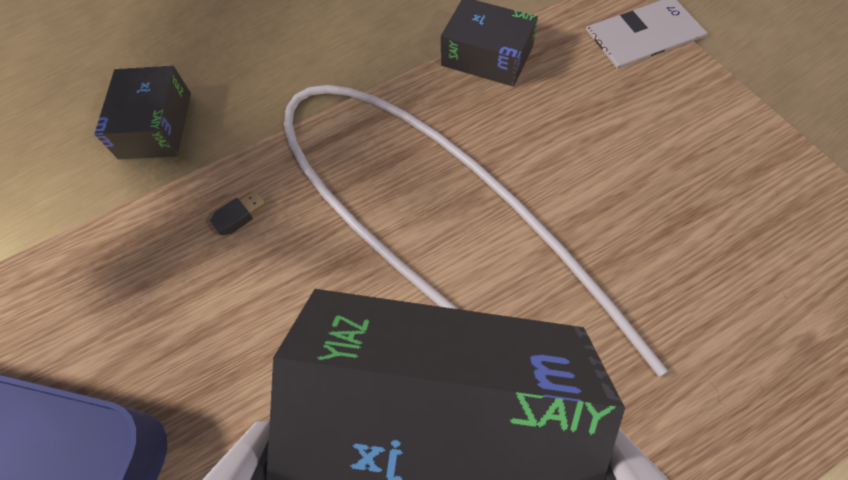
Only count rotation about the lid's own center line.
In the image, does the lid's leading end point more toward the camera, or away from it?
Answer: Away
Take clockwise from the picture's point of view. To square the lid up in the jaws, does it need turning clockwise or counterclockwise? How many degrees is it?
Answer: Counterclockwise, 9°
